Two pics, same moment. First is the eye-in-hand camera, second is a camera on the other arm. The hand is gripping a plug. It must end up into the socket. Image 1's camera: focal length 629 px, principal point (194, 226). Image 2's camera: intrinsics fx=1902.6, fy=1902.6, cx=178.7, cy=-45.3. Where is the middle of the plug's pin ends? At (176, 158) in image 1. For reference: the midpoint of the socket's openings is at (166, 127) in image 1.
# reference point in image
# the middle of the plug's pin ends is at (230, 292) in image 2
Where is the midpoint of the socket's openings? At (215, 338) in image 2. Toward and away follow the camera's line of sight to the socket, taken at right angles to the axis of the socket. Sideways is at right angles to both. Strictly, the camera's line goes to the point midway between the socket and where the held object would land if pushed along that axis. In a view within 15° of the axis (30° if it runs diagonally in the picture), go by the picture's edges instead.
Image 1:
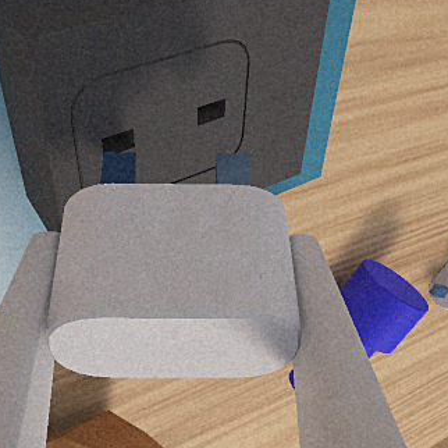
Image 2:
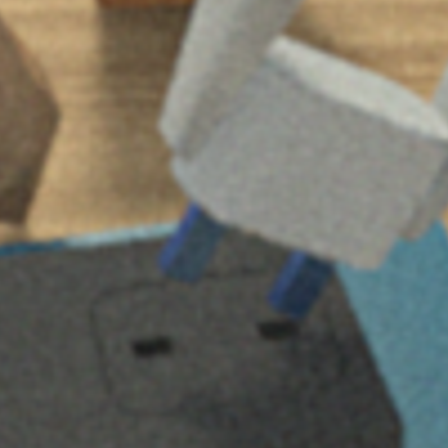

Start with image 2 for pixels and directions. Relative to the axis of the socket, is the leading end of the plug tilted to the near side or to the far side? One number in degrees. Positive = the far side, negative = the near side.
-16

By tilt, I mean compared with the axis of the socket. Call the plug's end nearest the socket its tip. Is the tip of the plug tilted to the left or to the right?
The tip is tilted to the left.

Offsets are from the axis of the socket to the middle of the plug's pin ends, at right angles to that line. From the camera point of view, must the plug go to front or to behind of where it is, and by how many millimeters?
To front, 1.7 mm

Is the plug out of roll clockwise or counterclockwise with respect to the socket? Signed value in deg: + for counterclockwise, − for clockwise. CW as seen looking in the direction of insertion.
+1

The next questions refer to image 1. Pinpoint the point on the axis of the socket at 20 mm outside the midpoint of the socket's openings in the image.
(218, 181)

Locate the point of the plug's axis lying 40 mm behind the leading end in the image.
(174, 338)

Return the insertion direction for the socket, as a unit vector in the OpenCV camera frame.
[-0.51, -0.61, 0.61]

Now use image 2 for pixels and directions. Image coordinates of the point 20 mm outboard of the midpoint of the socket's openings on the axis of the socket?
(217, 246)

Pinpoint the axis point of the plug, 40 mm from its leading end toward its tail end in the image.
(345, 94)

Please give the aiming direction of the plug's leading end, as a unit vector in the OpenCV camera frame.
[-0.46, 0.85, 0.24]

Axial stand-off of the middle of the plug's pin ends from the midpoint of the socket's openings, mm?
8.7 mm

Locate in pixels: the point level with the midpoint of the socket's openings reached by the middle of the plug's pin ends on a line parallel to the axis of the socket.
(229, 331)

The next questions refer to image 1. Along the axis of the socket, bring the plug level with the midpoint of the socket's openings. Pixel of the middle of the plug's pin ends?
(155, 135)

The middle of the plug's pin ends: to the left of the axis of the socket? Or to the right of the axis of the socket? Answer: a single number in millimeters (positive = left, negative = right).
+2.9

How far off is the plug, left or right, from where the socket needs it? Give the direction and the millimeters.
2.9 mm left
